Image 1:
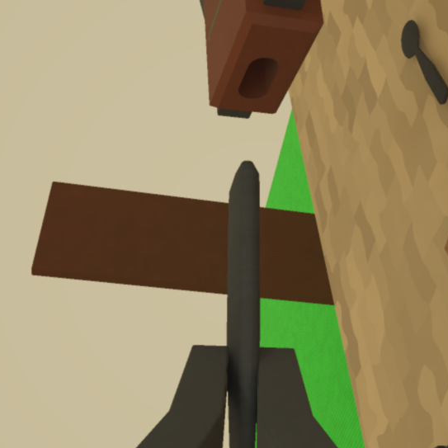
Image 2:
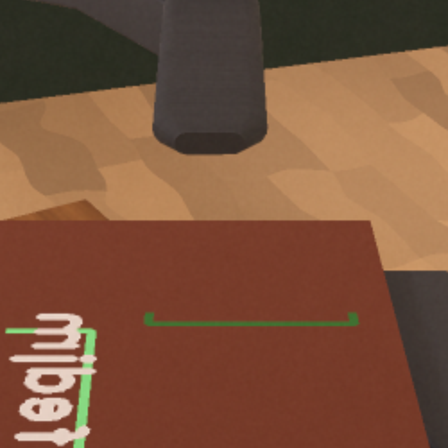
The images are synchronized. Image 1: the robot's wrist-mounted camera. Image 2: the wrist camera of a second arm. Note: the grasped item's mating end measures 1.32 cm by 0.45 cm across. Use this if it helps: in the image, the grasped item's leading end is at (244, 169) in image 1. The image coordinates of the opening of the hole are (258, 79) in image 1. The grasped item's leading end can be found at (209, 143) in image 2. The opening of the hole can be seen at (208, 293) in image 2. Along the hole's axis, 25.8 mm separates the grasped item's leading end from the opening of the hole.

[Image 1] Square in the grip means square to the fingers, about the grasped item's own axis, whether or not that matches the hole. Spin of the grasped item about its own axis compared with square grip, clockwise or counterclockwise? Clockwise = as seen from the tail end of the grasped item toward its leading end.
Clockwise
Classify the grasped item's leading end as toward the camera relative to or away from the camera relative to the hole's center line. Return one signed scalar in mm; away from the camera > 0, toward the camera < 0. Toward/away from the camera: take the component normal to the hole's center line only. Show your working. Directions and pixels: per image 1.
Image 1: leading end at (244, 169), hole at (258, 79)
Image 2: leading end at (209, 143), hole at (208, 293)
Let g be the gap along the axis, d the offset away from image 1's camera, and s the offset to the right in image 1
s ≈ -5.1 mm
In image 1 it looks 19.8 mm out along the axis: 0.8 g + 0.61 d + 0.01 s = 19.8
In image 2 it looks 0.7 mm across the axis (right is positive): 0.94 d - 0.35 s = 0.7
Solving: g = 25.7 mm, d = -1.2 mm
Answer: -1.2
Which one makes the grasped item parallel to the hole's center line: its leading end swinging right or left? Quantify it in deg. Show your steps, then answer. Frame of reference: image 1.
Leading end at (244, 169)
50 mm back along its center line: (242, 384)
If it were straight, that would be at (260, 384)
The difference has a component of 17.7 px left
At about 4.99 px/mm, that's 17.7 / 4.99 = 3.5 mm
Its tail end leans asin(3.5 / 50) = 4° that way, so its leading end points right
Answer: 4° left
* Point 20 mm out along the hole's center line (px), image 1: (264, 148)
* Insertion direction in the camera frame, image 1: [-0.07, -0.90, 0.43]
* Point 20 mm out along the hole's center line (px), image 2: (205, 208)
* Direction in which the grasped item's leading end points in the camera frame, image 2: [-0.02, 0.37, -0.93]
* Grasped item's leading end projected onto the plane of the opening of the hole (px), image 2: (214, 244)
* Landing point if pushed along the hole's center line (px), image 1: (237, 77)
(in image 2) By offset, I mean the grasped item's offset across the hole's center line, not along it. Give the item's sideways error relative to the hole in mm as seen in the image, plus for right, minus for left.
+0.7 mm
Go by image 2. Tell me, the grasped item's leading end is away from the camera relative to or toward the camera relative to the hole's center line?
Toward
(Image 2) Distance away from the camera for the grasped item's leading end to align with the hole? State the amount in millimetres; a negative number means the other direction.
5.2
